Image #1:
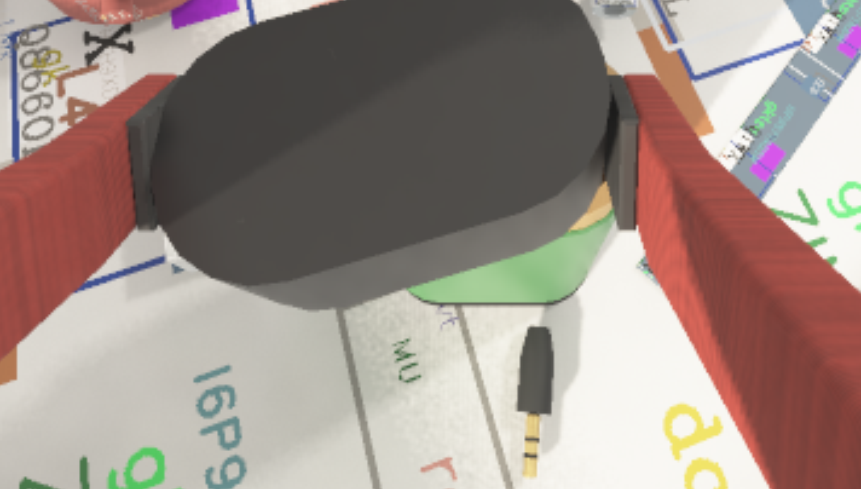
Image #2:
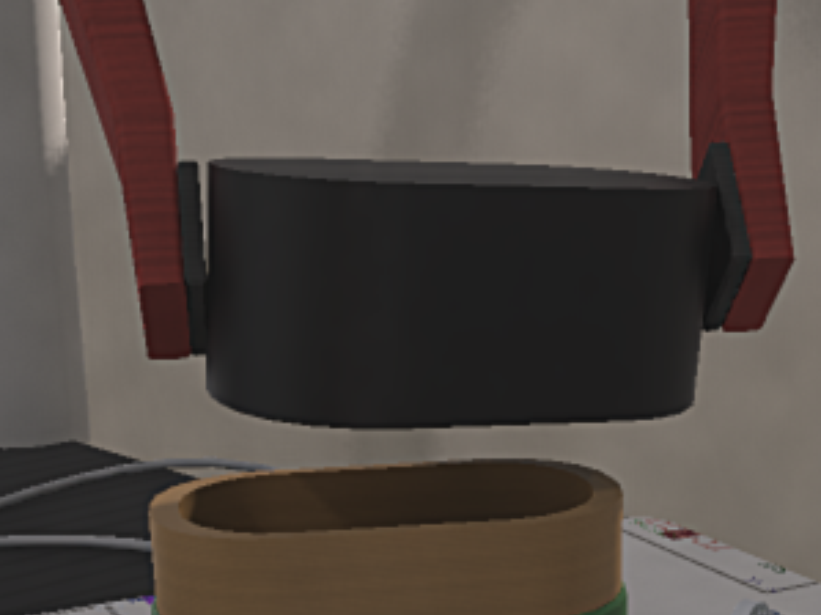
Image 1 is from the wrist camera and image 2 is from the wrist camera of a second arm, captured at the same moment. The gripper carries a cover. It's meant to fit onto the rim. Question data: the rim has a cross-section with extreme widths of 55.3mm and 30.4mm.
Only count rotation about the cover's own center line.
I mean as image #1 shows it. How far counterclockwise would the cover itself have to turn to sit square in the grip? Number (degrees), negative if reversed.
-15

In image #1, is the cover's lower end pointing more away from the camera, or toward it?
Away
